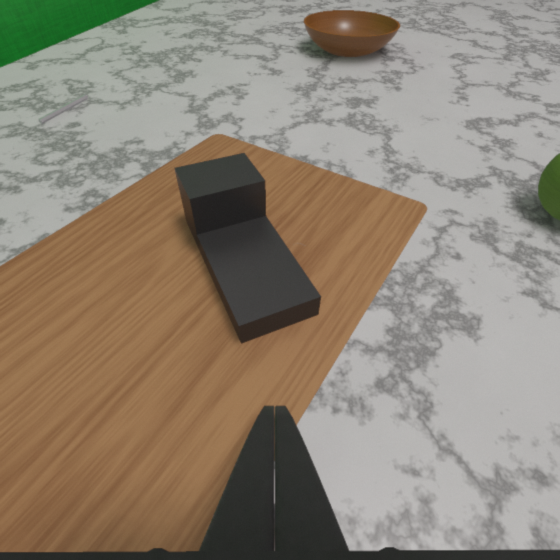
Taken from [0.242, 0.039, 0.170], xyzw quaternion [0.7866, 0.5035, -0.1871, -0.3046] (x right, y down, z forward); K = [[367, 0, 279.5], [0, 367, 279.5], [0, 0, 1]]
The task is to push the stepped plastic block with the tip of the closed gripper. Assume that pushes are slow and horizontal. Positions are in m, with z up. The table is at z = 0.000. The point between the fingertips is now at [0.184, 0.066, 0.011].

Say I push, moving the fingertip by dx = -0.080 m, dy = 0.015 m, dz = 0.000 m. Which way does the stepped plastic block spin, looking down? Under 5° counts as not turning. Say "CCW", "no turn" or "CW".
no turn
